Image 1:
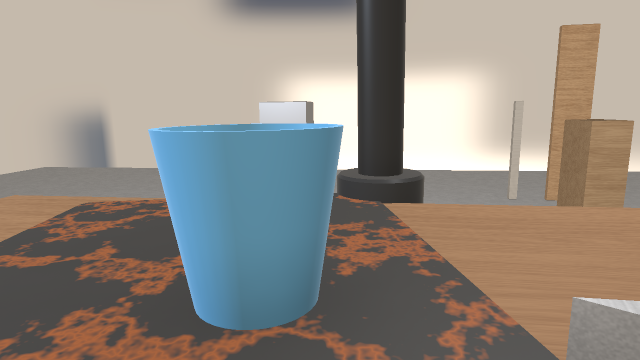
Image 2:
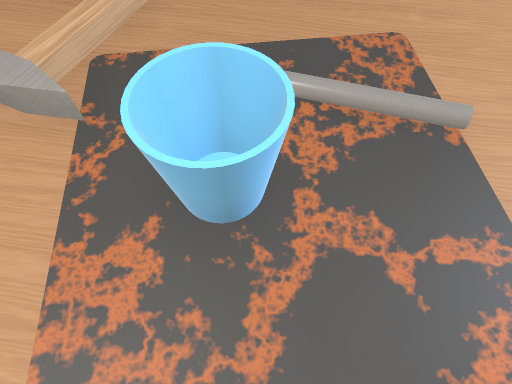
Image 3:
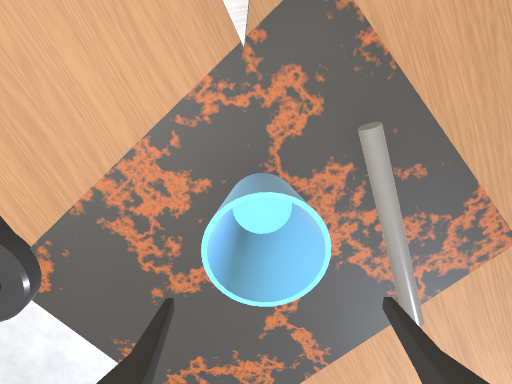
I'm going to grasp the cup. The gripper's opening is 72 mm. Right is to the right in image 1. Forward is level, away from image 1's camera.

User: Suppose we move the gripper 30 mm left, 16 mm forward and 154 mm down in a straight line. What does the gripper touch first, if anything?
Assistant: The cup
